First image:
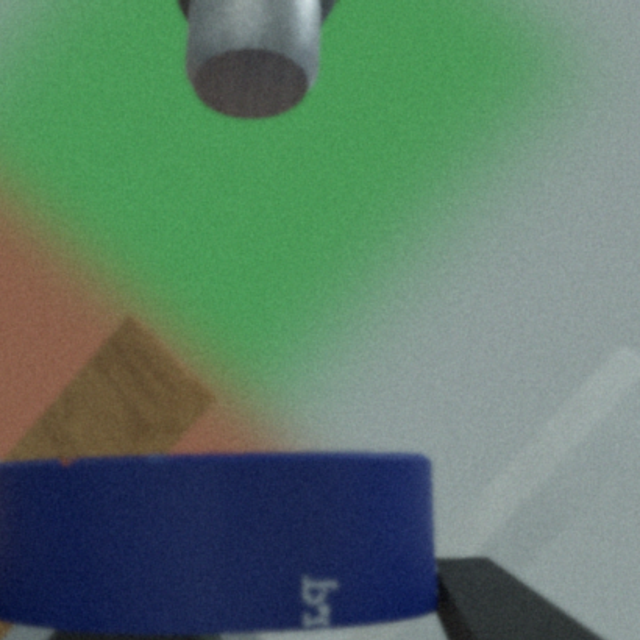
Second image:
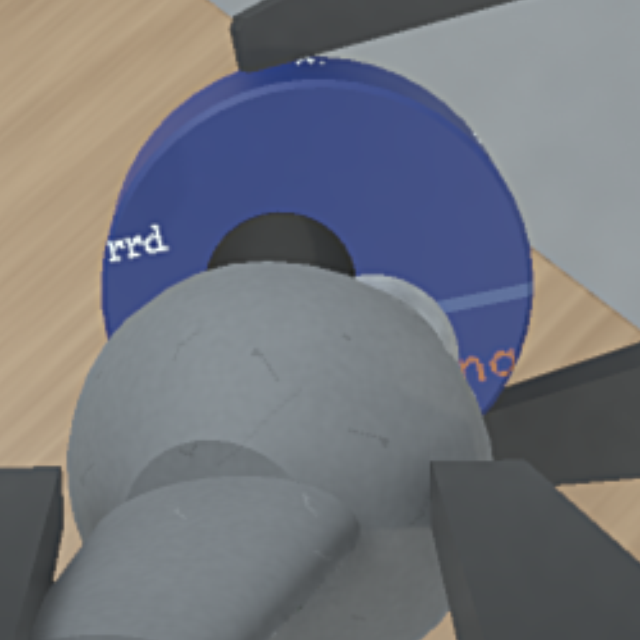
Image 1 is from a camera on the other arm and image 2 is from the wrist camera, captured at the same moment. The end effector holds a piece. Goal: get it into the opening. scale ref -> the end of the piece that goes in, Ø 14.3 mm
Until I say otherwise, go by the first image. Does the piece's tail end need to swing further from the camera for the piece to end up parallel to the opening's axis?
No

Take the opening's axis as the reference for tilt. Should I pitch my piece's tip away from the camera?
Yes.

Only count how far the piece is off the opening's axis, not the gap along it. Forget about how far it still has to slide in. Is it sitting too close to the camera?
Yes

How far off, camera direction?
9.1 mm too close to the camera.
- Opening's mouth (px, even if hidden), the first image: [222, 460]
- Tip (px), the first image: [250, 85]
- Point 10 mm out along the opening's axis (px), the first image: [220, 372]
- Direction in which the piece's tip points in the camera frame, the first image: [-0.09, 0.94, -0.34]
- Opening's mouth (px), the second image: [280, 285]
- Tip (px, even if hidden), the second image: [383, 347]
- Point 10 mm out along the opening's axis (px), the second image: [282, 311]
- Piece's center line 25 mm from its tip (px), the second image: [308, 435]
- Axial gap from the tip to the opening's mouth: 39.5 mm
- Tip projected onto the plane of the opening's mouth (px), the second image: [356, 235]
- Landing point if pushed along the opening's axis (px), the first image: [260, 457]
